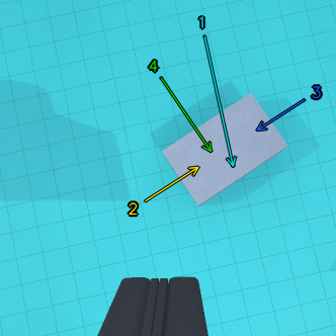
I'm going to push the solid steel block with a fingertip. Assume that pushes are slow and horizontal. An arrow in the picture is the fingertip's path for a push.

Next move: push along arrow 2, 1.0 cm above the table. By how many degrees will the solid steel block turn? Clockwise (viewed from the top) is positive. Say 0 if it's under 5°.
0
